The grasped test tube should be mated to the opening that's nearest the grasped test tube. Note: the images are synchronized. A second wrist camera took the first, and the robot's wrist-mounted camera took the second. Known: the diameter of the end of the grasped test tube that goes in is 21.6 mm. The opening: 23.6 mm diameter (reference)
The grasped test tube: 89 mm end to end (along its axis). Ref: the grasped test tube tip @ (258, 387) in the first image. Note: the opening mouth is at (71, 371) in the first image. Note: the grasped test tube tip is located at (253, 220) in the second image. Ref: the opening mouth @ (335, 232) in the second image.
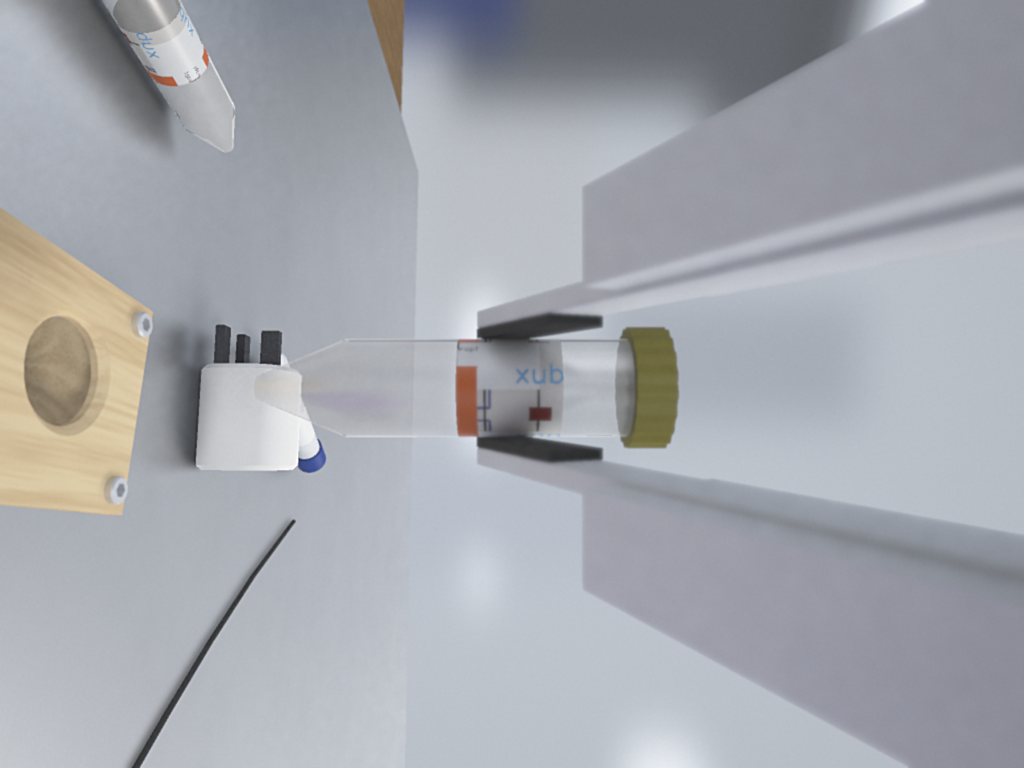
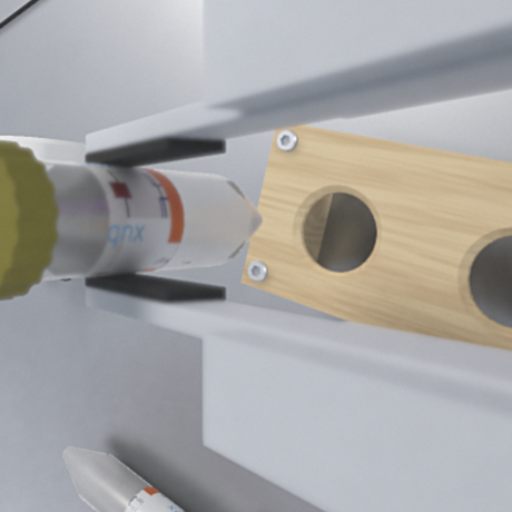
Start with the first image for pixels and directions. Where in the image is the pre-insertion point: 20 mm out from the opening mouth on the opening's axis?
(166, 371)
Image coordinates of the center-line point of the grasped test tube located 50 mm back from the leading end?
(485, 387)
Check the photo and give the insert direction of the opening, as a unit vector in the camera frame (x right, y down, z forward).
[-1.00, -0.01, -0.01]
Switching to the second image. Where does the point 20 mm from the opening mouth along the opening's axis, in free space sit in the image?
(302, 232)
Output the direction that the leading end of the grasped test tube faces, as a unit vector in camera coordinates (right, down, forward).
[0.66, 0.00, 0.75]
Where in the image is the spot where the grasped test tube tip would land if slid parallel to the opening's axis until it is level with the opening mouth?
(320, 221)
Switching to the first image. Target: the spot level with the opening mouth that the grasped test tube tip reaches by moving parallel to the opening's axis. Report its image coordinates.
(85, 386)
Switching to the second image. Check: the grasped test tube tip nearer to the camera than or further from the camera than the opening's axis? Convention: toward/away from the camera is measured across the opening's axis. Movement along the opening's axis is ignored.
Further
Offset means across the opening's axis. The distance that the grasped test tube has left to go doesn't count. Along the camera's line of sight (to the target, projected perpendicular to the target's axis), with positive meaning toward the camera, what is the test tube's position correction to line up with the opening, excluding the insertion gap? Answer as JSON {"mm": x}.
{"mm": 4.5}
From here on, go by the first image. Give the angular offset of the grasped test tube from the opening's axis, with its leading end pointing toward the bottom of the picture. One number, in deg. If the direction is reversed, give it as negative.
1
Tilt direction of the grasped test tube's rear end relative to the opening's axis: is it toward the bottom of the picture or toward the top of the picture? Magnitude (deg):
Up, 1°
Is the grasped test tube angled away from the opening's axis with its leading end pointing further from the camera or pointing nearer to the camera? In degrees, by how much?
0°
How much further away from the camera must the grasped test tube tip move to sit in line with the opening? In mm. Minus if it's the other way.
-4.5
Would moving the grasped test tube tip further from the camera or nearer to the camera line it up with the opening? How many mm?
Nearer, 4.5 mm
